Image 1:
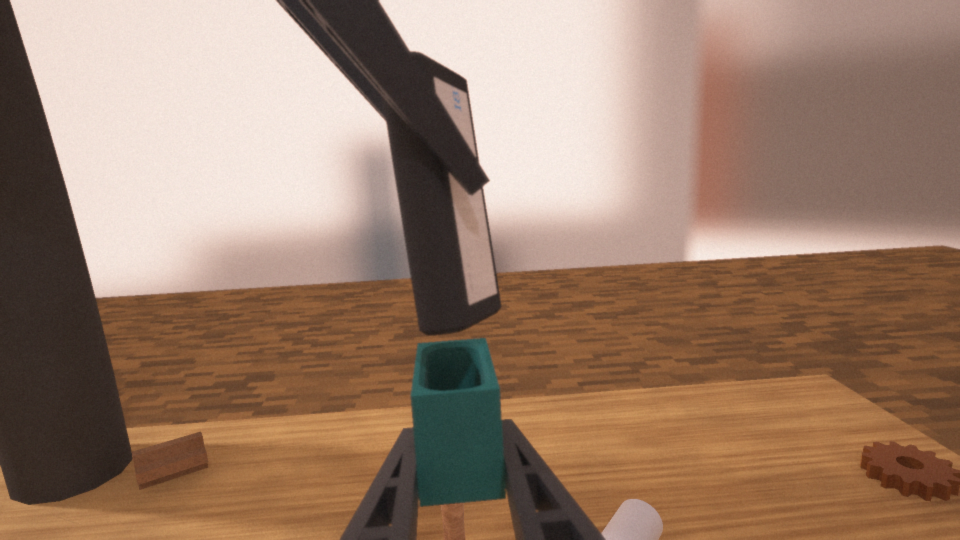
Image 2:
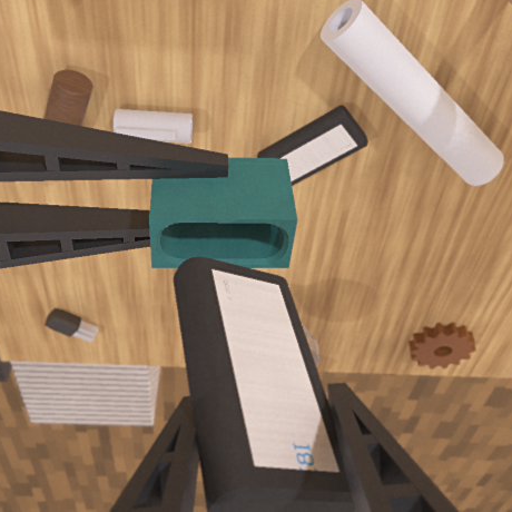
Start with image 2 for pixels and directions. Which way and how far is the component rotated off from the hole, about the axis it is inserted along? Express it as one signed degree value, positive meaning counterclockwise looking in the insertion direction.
-24°
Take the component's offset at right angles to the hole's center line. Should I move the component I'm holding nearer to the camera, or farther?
I should move it nearer.
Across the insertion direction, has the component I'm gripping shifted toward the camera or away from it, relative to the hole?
It has shifted away from the camera.
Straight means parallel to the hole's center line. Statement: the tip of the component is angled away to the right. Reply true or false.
false
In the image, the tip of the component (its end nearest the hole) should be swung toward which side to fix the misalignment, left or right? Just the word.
right
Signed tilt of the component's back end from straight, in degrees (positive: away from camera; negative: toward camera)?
-4°
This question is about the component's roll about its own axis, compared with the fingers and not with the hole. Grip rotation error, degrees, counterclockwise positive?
-32°
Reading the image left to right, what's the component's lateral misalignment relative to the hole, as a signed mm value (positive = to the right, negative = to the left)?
+2 mm
